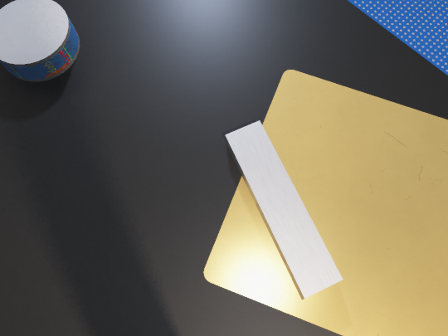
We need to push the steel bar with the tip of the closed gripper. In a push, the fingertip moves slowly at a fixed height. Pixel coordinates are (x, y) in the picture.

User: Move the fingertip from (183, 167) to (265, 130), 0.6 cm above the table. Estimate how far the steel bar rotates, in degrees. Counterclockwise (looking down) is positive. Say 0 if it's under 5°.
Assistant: -28
